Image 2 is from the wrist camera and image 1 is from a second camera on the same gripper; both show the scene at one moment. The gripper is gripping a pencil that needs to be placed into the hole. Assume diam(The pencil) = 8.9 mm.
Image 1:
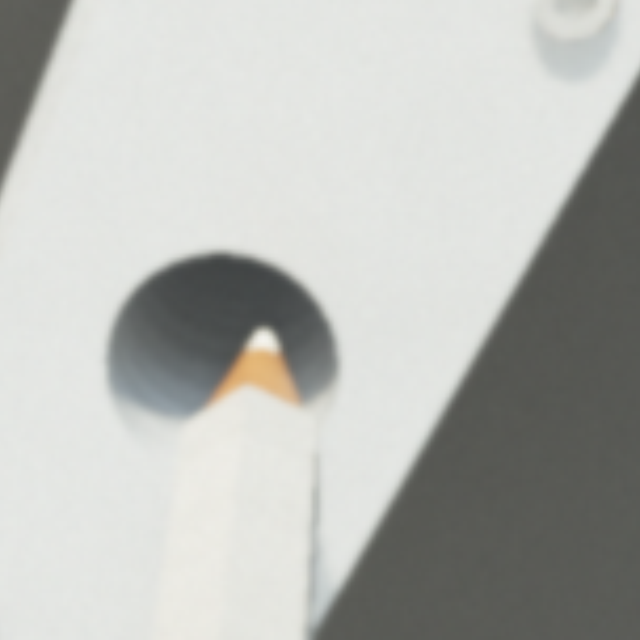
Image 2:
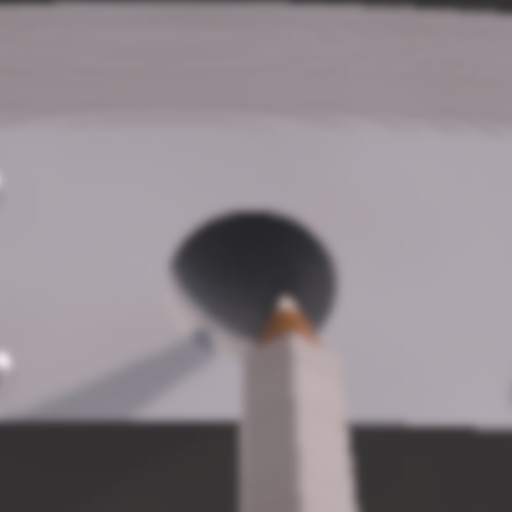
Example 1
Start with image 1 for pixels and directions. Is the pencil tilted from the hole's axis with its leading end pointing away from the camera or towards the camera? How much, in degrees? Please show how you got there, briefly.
Leading end at [264, 338]
30 mm back along its center line: [238, 606]
If it were straight, that would be at [238, 606]
The difference has a component of 0.0 px towards the camera
At about 16.4 px/mm, that's 0.0 / 16.4 = 0.0 mm
Its back end leans asin(0.0 / 30) = 0° that way
Answer: 0°
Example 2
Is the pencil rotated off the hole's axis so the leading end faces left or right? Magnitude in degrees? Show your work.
Leading end at [264, 338]
30 mm back along its center line: [238, 606]
If it were straight, that would be at [238, 606]
The difference has a component of 0.0 px left
At about 18.63 px/mm, that's 0.0 / 18.63 = 0.0 mm
Its back end leans asin(0.0 / 30) = 0° that way
Answer: 0°
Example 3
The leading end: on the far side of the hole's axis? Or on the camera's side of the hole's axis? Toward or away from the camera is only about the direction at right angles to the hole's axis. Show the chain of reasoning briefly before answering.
Image 1: leading end at [264, 338], hole at [222, 369]
Image 2: leading end at [286, 303], hole at [251, 287]
Let g be the gap along the axis, d the offset away from image 1's camera, and s the offset to the right in image 1
s ≈ 2.5 mm
In image 1 it looks -2.1 mm out along the axis: 0.46 g + 0.89 d - 0.02 s = -2.1
In image 2 it looks 3.0 mm across the axis (right is positive): -0.95 d + 0.3 s = 3.0
Solving: g = 0.1 mm, d = -2.4 mm
Answer: camera's side
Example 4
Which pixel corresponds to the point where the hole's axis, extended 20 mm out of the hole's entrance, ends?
[201, 539]
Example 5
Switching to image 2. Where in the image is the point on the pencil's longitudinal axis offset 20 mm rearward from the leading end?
[291, 412]
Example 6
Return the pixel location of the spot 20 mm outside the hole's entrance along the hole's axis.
[252, 394]
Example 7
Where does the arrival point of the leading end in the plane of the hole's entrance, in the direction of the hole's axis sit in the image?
[286, 302]
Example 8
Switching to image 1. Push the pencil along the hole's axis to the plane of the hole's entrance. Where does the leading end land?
[264, 337]
